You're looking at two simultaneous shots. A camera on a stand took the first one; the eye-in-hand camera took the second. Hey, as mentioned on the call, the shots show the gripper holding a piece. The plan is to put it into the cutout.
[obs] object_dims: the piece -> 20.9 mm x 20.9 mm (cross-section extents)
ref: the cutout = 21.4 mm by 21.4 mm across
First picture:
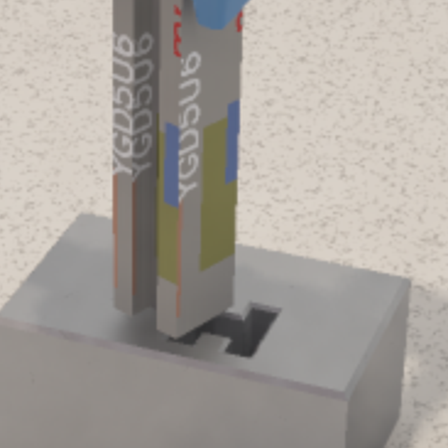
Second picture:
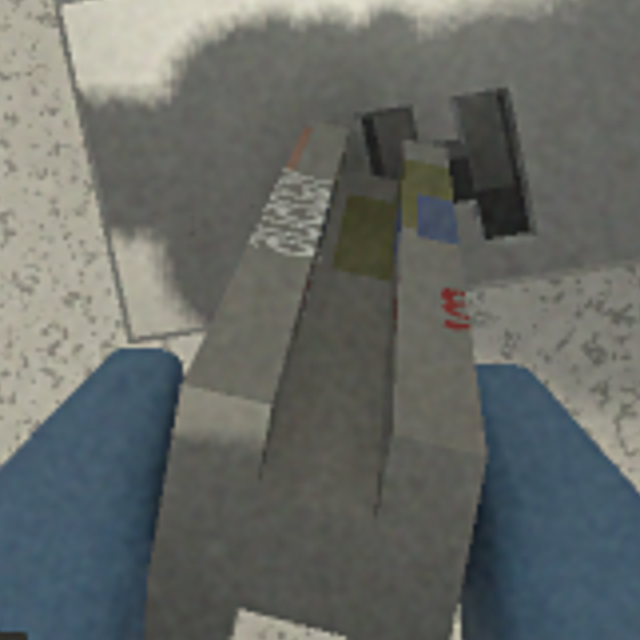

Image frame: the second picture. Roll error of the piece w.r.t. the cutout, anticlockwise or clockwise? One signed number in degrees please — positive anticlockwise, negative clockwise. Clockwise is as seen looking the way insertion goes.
-22

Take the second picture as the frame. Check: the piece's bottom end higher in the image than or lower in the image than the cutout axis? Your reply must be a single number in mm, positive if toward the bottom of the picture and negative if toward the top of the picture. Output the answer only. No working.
3.6

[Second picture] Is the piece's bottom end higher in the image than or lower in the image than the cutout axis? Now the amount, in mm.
3.6 mm lower

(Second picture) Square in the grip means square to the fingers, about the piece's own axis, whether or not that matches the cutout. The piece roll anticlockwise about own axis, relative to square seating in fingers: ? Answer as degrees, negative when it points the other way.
-9

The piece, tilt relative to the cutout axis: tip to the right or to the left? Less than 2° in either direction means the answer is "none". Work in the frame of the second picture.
none

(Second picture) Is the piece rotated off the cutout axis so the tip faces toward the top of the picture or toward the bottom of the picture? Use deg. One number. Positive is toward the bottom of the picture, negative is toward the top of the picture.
2

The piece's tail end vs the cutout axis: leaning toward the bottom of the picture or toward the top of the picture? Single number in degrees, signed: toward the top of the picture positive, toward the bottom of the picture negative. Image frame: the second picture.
2

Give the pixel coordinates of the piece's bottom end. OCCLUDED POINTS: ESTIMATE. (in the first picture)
(173, 306)

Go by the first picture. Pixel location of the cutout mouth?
(222, 323)

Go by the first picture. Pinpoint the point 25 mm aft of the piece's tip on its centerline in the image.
(174, 216)

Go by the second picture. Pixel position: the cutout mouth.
(445, 177)

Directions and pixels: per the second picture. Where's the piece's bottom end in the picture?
(364, 201)

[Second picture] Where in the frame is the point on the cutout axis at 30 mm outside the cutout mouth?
(453, 232)

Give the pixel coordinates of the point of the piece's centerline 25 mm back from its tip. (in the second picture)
(356, 244)

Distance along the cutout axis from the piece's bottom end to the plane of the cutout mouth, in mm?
2.5 mm

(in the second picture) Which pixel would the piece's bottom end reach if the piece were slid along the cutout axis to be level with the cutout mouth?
(364, 197)

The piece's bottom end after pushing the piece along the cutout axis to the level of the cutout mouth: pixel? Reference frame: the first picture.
(173, 315)

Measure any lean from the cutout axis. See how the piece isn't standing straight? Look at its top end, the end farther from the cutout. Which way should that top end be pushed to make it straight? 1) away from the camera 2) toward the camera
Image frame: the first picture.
2

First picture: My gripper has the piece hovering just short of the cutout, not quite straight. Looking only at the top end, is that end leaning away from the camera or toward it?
Away from the camera.

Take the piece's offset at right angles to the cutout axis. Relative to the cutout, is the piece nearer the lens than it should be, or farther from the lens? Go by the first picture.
Farther

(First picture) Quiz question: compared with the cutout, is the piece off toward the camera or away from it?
Away from it
